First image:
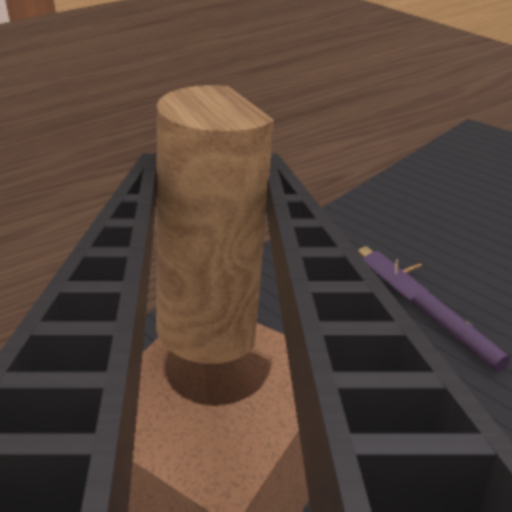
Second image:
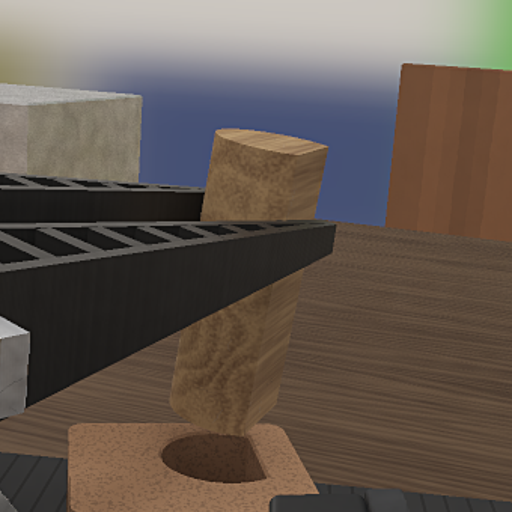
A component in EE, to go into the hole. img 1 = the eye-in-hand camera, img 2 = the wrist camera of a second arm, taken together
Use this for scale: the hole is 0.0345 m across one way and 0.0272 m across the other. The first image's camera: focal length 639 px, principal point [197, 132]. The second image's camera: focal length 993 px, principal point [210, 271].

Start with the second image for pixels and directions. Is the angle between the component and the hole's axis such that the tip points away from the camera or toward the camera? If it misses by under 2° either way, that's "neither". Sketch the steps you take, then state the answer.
Tip at [228, 408]
50 mm back along its center line: [261, 238]
If it were straight, that would be at [240, 234]
The difference has a component of 1.6 px toward the camera
At about 0.7 px/mm, that's 1.6 / 0.7 = 2.3 mm
Its rear end leans asin(2.3 / 50) = 3° that way, so its tip points away from the camera
=> Away
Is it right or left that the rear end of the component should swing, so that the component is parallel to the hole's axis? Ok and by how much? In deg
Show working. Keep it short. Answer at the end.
Tip at [228, 408]
50 mm back along its center line: [261, 238]
If it were straight, that would be at [240, 234]
The difference has a component of 20.3 px right
At about 3.72 px/mm, that's 20.3 / 3.72 = 5.5 mm
Its rear end leans asin(5.5 / 50) = 6° that way, so its tip points left
=> Left, 6°
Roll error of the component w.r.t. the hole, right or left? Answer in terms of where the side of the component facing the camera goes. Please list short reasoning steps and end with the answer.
Across its tip, its midline runs from [186, 394] to [272, 423]
Matched to the hole, that would run from [182, 404] to [274, 413]
So it's rolled about 31° left
=> Left
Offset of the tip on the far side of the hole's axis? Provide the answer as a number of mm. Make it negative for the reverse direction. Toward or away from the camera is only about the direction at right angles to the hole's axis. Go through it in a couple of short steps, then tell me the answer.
The second image: tip at [228, 408], hole at [222, 455]
The first image: tip at [208, 325], hole at [217, 360]
Let g be the gap along the axis, d the offset away from the second image's camera, and s the offset to the right in the second image
s ≈ 0.8 mm
In the second image it looks 13.0 mm out along the axis: 0.92 g + 0.4 d = 13.0
In the first image it looks -1.7 mm across the axis (right is positive): -0.65 d + 0.76 s = -1.7
Solving: g = 12.6 mm, d = 3.6 mm
=> 3.6
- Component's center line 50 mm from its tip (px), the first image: [214, 189]
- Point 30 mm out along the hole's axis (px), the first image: [210, 288]
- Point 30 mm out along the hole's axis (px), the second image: [229, 353]
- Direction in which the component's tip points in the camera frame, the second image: [-0.17, 0.95, 0.27]
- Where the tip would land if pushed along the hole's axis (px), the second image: [225, 450]
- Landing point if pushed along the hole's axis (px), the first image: [211, 353]
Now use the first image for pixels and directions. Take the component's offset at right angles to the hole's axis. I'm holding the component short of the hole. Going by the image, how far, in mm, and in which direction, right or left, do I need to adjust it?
1.7 mm, right
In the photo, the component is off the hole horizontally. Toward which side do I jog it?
The right side
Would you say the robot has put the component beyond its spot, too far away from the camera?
Yes
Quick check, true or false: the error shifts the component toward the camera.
False
